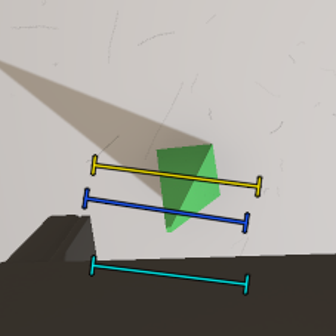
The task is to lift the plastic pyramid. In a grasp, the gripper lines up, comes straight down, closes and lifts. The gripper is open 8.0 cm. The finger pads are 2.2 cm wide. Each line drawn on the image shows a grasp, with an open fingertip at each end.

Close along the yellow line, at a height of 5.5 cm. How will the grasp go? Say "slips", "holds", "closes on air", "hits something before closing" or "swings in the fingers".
closes on air
